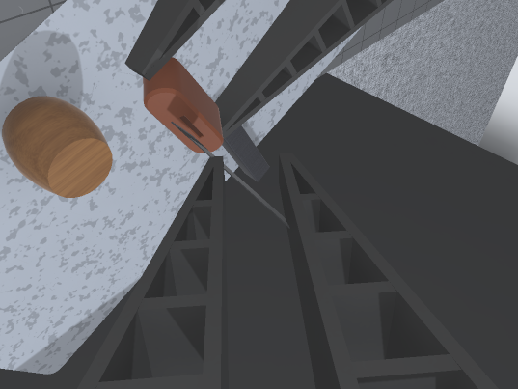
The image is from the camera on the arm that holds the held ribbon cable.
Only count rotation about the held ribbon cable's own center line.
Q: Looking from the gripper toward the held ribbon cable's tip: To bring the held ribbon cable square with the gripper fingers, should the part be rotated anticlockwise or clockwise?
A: clockwise
